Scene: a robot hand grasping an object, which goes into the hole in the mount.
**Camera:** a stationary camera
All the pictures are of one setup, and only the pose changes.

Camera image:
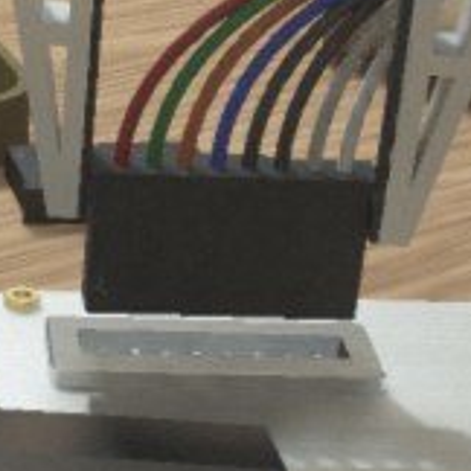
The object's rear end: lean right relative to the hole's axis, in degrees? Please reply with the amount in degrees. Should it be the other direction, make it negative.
0

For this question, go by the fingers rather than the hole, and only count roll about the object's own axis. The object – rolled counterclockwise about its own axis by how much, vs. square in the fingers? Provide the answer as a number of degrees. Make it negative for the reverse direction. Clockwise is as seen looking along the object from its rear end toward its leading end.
8

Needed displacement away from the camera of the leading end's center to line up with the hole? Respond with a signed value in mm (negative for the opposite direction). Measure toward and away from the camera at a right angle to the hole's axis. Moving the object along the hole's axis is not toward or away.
0.0

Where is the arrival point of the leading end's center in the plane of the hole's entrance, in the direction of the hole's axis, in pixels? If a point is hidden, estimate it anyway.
(213,344)

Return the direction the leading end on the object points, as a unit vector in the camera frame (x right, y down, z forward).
[-0.05, 0.91, 0.42]

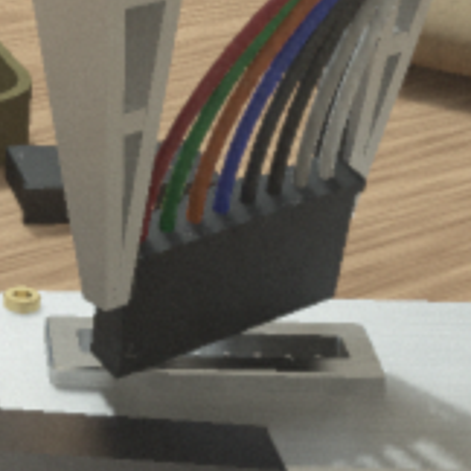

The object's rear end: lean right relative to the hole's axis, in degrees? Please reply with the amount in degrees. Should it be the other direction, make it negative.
2

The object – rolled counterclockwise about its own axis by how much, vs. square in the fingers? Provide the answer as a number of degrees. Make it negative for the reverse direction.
-10

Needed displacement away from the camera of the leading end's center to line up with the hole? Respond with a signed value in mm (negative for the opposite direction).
-0.1

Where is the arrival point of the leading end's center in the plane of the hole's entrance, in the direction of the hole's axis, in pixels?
(212,343)

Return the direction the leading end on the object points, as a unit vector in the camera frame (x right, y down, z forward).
[-0.04, 0.78, 0.63]

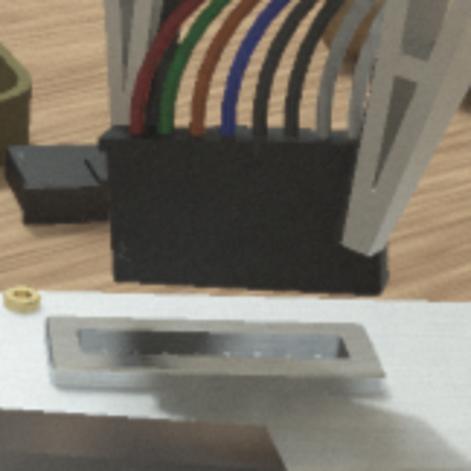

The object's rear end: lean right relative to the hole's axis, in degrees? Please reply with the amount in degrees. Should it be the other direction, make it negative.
-8

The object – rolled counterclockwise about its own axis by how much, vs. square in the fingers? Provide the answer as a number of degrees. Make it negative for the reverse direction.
19

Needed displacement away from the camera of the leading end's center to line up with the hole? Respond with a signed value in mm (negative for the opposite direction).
-1.3

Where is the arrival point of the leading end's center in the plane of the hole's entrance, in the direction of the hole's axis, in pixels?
(241,342)

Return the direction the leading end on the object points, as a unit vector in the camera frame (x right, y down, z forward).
[0.07, 0.95, 0.29]

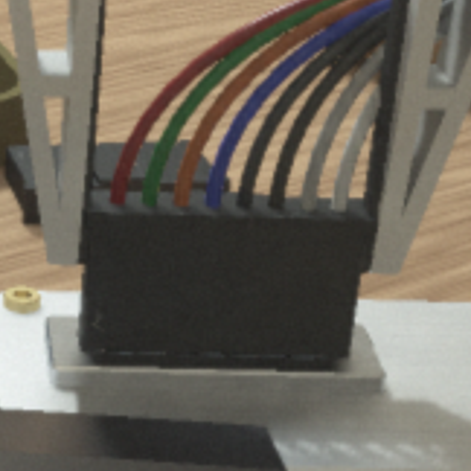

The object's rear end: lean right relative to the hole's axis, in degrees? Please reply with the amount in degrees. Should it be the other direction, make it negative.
0

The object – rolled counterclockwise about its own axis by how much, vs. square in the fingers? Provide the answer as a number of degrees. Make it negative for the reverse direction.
0

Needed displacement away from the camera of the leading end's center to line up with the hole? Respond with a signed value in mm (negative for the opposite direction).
0.0

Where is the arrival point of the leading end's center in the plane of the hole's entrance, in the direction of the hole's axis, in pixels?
(212,344)

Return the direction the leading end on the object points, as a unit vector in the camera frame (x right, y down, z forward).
[-0.04, 0.91, 0.42]
